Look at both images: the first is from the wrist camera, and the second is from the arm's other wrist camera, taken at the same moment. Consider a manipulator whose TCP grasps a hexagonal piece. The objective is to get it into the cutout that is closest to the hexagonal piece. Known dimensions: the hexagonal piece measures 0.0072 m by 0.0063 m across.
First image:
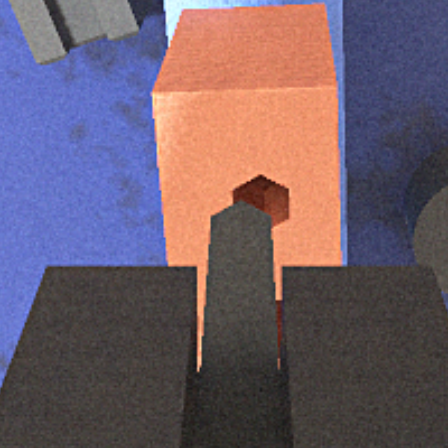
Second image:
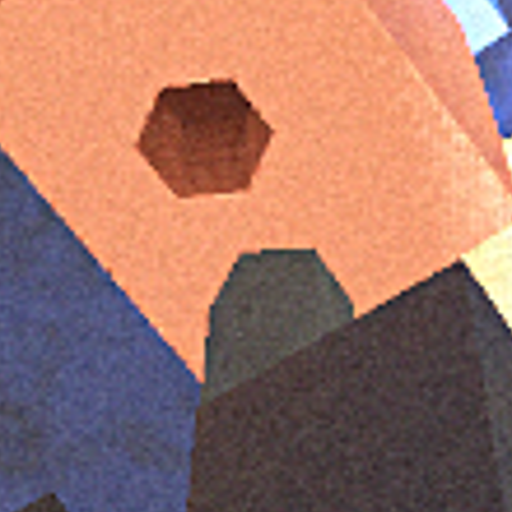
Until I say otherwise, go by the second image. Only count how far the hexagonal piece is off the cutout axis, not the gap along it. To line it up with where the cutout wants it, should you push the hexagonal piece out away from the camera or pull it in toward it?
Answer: Pull in

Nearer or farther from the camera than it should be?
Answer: farther

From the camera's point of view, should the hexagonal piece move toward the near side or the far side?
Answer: Toward the near side.

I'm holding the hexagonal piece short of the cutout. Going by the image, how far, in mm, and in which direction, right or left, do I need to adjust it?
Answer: 4 mm, left

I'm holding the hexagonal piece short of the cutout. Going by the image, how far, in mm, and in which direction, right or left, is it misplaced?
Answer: 4 mm, right
